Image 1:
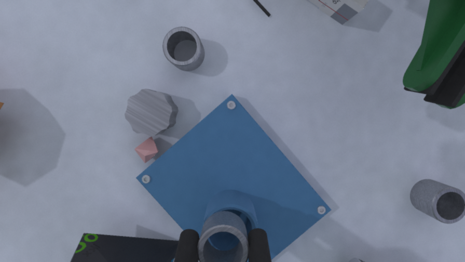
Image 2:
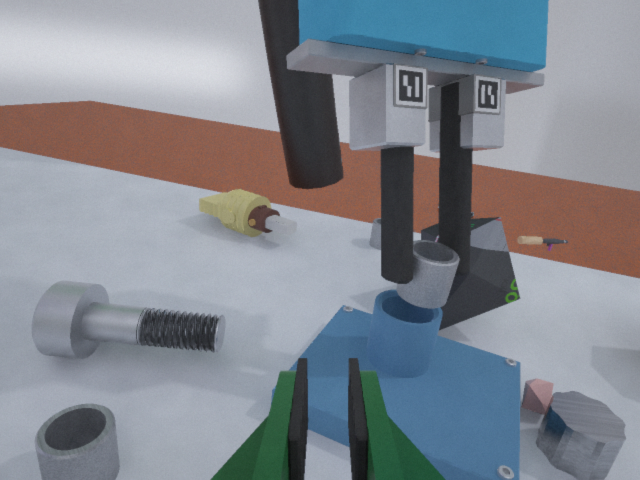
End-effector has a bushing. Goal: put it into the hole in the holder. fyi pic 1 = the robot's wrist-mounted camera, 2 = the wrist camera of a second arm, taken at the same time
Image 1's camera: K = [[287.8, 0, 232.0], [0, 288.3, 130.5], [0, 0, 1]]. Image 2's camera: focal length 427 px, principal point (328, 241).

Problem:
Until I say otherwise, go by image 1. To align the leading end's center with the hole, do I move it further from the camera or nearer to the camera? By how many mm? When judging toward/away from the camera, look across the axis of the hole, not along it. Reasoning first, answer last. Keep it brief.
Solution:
Image 1: leading end at (224, 233), hole at (230, 232)
Image 2: leading end at (421, 293), hole at (408, 306)
Let g be the gap along the axis, d the offset away from image 1's camera, and s the offset to the right in image 1
s ≈ -3.6 mm
In image 1 it looks 0.5 mm out along the axis: 0.4 g + 0.92 d + 0.02 s = 0.5
In image 2 it looks 7.6 mm out along the axis: 0.87 g + 0.37 d - 0.31 s = 7.6
Solving: g = 8.8 mm, d = -3.2 mm
Answer: Further, 3.2 mm
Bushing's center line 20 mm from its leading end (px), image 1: (223, 248)
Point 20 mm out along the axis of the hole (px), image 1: (230, 248)
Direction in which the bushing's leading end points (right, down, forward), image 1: [-0.01, -0.01, 1.00]
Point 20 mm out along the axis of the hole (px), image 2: (416, 271)
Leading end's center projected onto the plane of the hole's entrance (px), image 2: (417, 308)
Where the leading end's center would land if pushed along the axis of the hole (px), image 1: (224, 227)

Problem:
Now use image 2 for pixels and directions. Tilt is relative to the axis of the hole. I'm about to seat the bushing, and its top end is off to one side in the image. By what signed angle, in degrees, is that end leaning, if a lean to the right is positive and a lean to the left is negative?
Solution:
3°

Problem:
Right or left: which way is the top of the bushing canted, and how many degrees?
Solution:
Right, 3 degrees

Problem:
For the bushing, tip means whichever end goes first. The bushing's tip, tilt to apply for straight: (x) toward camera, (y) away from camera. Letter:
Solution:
x

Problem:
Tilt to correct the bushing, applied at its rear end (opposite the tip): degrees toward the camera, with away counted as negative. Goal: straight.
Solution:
-3°
